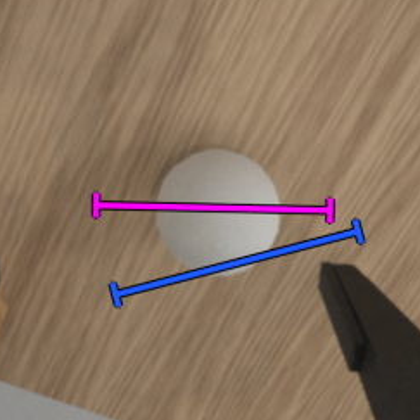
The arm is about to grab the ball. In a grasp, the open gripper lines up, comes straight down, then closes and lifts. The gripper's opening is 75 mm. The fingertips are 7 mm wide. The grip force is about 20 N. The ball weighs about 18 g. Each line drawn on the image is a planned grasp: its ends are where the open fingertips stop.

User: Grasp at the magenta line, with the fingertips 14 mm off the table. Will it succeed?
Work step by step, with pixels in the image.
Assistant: Open fingertips: (96, 205) and (330, 210)
Way in: clear.
The fingers overlap it by 24 mm from their tips.
Width at the pads: 37 mm
Once gripped, the pads press on it head-on.
Weight: about 18 g
Center of mass: (217, 211), 2 mm horizontally from the middle of where it's gripped
The pads can hold that.
Answer: Yes
